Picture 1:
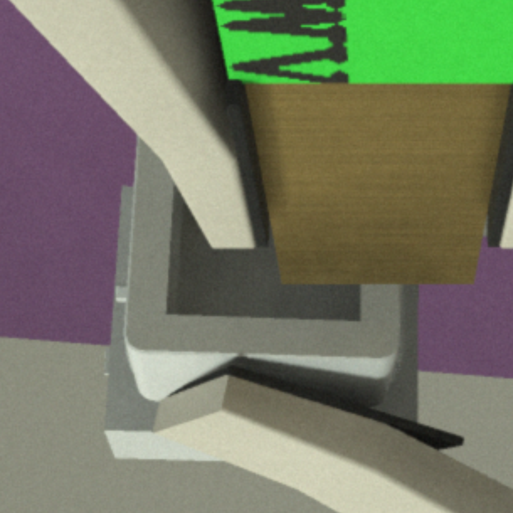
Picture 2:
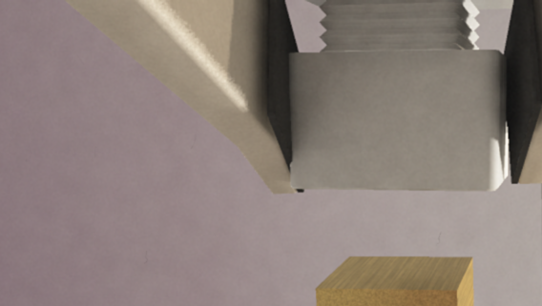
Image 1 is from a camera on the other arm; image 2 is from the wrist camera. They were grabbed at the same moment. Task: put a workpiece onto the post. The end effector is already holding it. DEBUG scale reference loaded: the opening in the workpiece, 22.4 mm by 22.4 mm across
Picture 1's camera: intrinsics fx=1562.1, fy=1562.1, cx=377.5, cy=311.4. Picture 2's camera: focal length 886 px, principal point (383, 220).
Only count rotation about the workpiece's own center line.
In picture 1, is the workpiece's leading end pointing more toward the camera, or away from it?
Toward
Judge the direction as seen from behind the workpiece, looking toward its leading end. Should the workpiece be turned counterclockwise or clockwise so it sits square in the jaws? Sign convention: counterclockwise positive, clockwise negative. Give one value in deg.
10
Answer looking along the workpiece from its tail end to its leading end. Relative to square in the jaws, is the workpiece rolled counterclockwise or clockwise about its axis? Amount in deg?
10° clockwise
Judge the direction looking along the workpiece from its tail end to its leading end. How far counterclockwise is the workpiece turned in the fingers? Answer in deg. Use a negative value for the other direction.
-10
